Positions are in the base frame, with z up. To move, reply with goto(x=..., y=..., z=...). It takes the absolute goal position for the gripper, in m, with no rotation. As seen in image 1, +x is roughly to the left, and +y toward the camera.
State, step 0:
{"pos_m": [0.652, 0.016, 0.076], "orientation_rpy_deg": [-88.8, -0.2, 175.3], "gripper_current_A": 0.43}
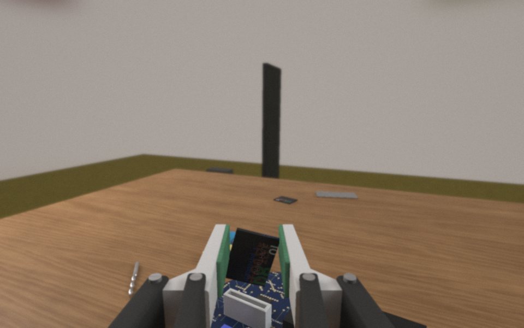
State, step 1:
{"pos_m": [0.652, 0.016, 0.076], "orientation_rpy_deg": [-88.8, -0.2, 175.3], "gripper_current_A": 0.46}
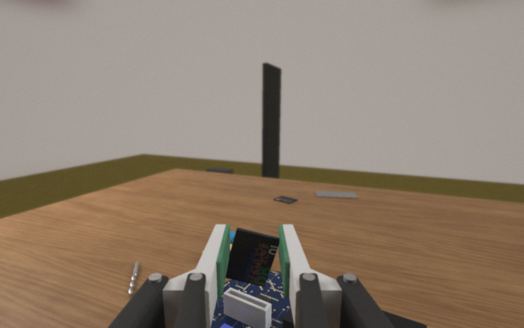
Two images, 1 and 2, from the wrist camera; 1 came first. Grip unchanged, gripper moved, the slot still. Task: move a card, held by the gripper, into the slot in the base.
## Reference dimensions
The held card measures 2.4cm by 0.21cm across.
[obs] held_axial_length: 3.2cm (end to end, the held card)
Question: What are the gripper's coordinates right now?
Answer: [0.652, 0.016, 0.076]

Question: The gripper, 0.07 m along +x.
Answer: goto(x=0.722, y=0.016, z=0.076)
